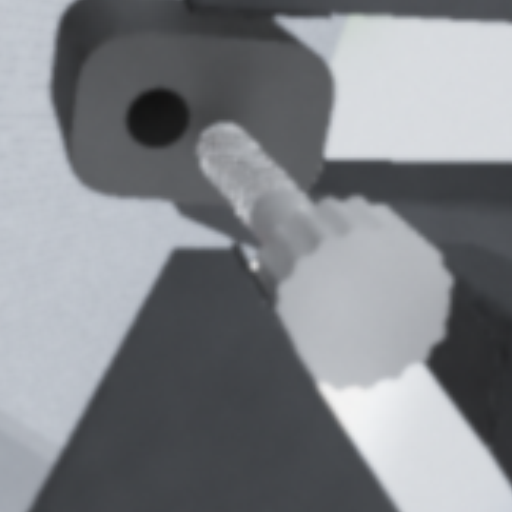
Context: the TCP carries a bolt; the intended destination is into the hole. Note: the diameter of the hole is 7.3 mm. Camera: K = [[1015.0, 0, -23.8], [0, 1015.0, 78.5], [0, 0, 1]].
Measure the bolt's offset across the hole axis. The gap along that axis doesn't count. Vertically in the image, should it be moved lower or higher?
Higher
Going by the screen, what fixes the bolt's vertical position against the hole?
Bring it higher
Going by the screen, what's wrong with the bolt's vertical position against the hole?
It's low
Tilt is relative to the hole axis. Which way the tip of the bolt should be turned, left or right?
It should be turned to the right.
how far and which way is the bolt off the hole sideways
7 mm right
